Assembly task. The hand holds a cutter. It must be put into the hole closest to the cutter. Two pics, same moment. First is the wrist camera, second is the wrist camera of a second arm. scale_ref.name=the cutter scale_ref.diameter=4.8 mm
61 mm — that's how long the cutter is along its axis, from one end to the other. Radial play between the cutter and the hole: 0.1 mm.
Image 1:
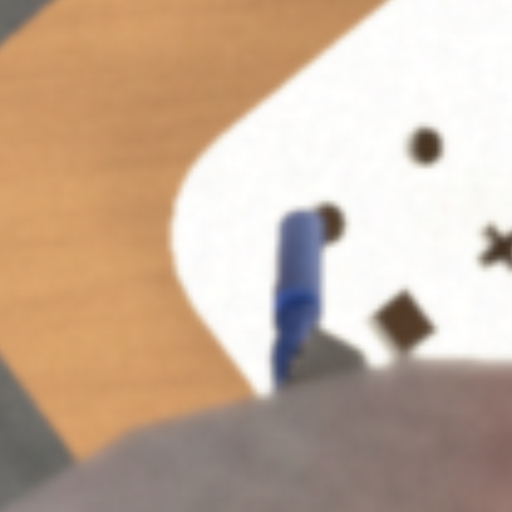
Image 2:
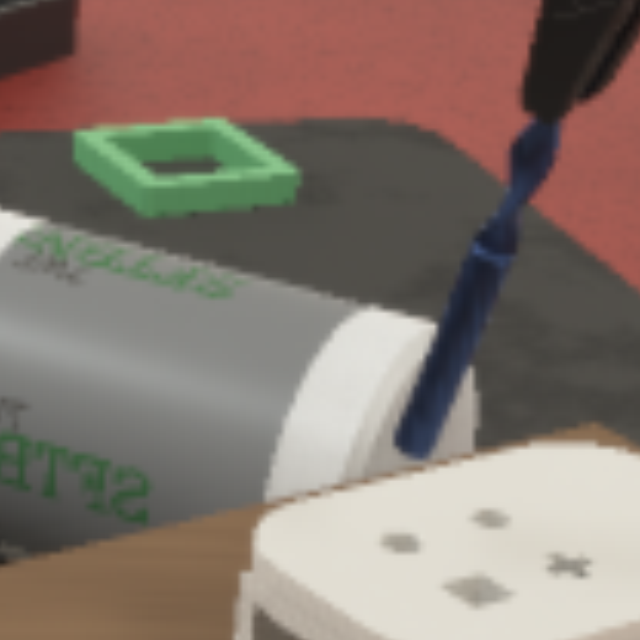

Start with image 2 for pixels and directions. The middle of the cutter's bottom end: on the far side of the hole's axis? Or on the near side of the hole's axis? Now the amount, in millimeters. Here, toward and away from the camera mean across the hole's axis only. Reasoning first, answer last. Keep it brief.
Image 2: leading end at x=411, y=447, hole at x=401, y=542
Image 1: leading end at x=299, y=228, hole at x=324, y=224
Let g be the gap along the axis, d the offset away from image 2's camera, and s the offset to the right in image 2
s ≈ -0.1 mm
In image 2 it looks 10.3 mm out along the axis: 0.9 g + 0.43 d = 10.3
In image 1 it looks -0.1 mm across the axis (down is positive): -0.96 d + 0.29 s = -0.1
Solving: g = 11.4 mm, d = 0.1 mm
Answer: Far side, 0.1 mm

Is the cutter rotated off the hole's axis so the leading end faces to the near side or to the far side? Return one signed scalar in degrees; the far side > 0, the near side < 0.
+13

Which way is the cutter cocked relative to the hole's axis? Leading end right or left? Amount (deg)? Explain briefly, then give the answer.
Leading end at x=411, y=447
30 mm back along its center line: x=503, y=225
If it were straight, that would be at x=442, y=184
The difference has a component of 64.5 px right
At about 9.59 px/mm, that's 64.5 / 9.59 = 6.7 mm
Its tail end leans asin(6.7 / 30) = 13° that way, so its leading end points left
Answer: Left, 13°
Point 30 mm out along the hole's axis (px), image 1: x=255, y=239
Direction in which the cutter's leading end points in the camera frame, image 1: [0.03, -0.34, 0.94]
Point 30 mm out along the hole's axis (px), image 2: x=431, y=287
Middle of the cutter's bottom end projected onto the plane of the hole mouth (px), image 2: x=400, y=541
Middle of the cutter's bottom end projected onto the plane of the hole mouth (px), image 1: x=323, y=223
